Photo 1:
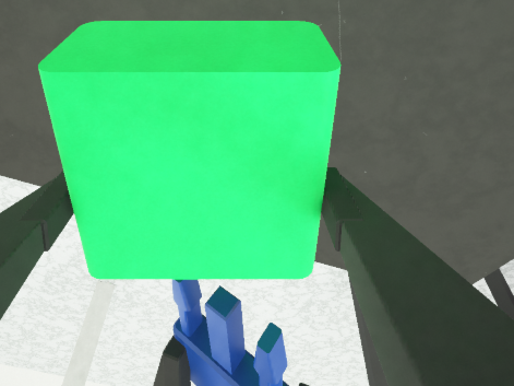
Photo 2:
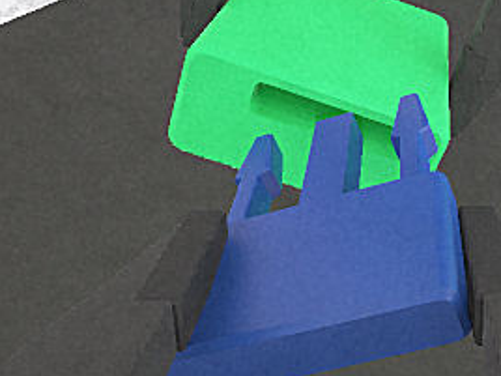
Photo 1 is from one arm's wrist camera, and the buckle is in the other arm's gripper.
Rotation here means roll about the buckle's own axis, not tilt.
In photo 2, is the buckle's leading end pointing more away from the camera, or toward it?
away

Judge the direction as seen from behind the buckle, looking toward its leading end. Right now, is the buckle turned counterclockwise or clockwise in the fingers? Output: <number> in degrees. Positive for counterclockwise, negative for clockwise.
+17

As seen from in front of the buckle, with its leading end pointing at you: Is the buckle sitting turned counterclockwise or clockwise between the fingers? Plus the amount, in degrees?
17° clockwise
